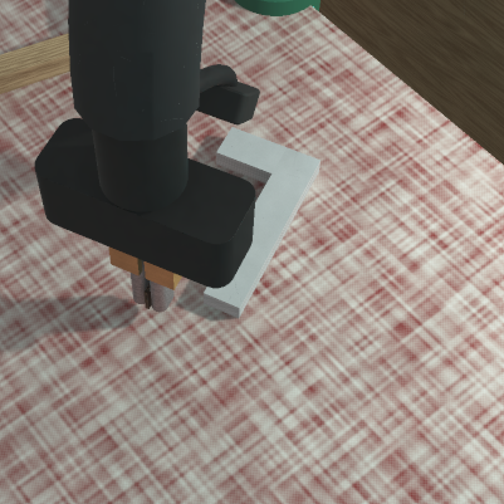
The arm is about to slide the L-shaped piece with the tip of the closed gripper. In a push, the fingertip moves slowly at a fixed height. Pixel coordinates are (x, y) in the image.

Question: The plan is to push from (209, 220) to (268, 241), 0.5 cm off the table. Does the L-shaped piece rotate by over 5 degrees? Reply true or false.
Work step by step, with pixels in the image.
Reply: In the image, it goes mostly right.
The center of mass is at (260, 211).
The push's line passes below the center of mass.
Pushing right, below the center of mass, turns it counterclockwise.
Answer: true
